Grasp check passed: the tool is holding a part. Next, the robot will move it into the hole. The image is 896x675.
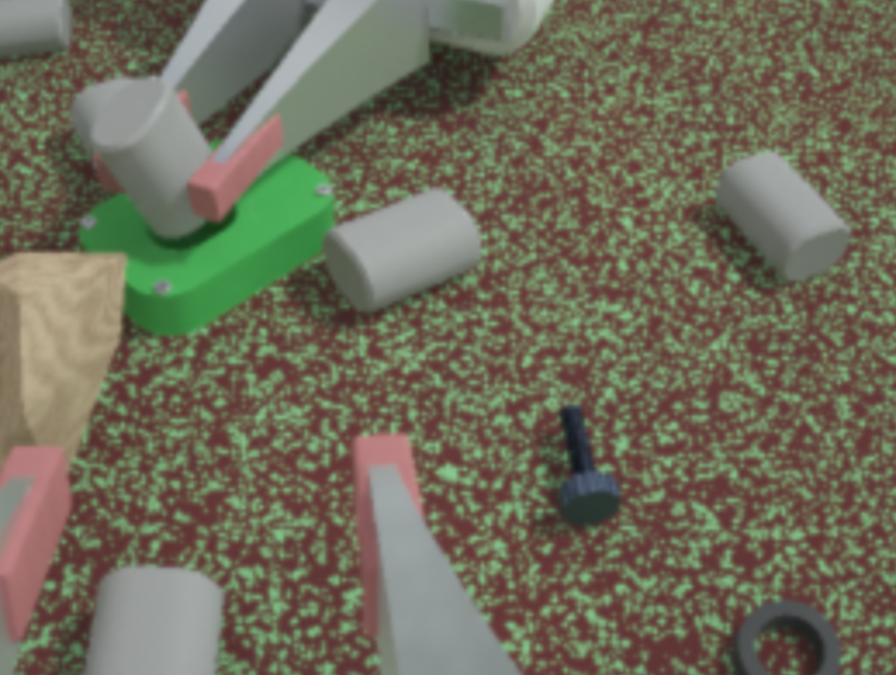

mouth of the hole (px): (192, 220)
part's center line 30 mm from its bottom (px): (140, 128)
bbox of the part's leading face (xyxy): [157, 169, 224, 236]
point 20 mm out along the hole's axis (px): (183, 163)
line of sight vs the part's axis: 51°
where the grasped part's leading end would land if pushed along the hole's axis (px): (193, 220)
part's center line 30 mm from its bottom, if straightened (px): (177, 114)
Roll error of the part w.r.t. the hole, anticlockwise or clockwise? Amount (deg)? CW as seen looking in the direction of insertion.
anticlockwise, 21°
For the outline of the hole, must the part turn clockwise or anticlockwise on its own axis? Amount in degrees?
clockwise, 21°
